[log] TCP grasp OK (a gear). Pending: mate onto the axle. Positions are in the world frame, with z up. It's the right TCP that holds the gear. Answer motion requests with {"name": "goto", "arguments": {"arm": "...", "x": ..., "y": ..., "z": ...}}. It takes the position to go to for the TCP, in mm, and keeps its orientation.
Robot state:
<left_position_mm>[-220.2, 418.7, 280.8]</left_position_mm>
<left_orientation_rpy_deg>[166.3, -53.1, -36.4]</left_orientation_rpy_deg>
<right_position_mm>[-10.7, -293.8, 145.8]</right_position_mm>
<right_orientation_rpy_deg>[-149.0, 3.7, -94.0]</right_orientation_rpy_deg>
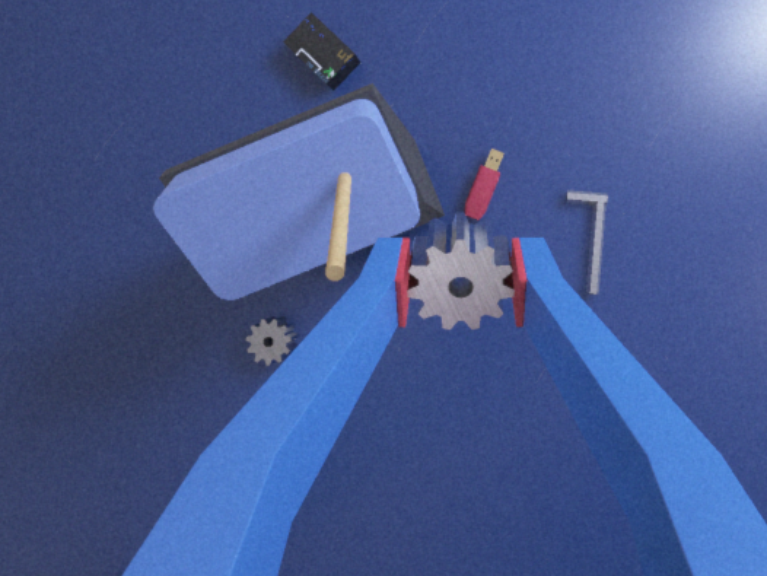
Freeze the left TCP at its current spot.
{"name": "goto", "arguments": {"arm": "left", "x": -220.2, "y": 418.7, "z": 280.8}}
